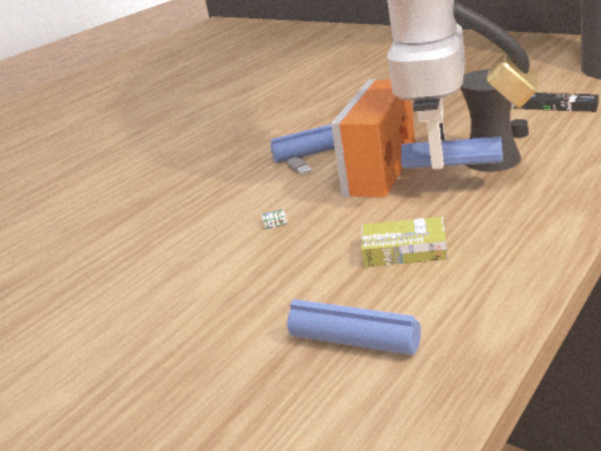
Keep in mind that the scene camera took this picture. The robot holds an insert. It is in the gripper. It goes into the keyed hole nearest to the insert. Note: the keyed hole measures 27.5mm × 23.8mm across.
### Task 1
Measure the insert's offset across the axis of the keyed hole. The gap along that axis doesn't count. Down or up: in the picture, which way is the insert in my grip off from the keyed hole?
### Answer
down
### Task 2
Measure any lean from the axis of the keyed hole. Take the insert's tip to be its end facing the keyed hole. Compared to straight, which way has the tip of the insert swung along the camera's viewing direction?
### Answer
Toward the camera
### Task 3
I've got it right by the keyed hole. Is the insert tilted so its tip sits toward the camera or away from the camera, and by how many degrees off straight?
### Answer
Tip toward the camera, 6°
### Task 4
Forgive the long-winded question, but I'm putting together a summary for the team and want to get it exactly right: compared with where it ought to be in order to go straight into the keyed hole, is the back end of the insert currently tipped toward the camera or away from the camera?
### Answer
Away
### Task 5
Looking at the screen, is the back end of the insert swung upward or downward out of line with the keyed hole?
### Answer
upward
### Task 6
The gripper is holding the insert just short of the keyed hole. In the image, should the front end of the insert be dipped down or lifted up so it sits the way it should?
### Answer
up
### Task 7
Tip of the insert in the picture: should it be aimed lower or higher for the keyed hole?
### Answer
higher
